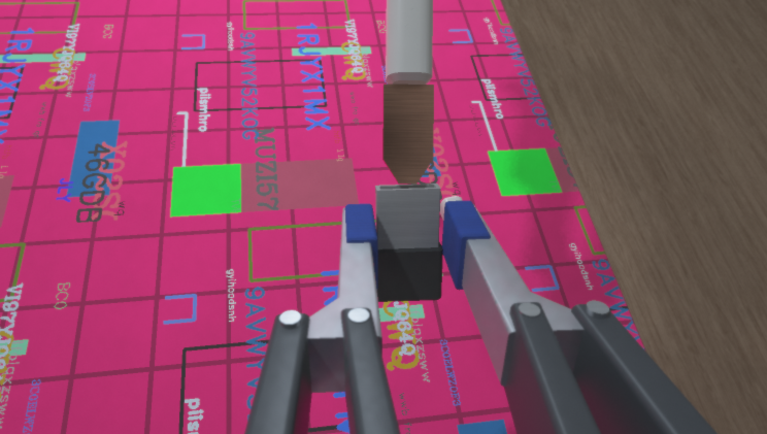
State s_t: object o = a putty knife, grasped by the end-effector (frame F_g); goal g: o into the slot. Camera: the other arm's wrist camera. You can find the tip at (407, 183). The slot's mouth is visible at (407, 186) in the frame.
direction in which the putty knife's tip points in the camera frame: [-0.01, 1.00, -0.03]
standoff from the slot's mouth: 1.0 mm
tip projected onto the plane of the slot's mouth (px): (407, 186)
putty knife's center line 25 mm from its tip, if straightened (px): (408, 106)
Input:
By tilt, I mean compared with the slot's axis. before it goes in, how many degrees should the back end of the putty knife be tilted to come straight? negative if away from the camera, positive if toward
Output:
+20°
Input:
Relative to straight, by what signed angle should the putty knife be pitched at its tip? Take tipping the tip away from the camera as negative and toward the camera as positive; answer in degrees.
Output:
-20°
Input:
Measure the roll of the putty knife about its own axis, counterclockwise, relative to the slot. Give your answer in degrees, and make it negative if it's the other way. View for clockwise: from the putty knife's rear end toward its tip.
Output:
0
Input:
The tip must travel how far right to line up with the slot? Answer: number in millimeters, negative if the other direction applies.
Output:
0.0
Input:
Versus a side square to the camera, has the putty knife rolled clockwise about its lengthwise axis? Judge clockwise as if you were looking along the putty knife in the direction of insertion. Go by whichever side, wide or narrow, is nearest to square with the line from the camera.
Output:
no
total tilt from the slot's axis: 20°
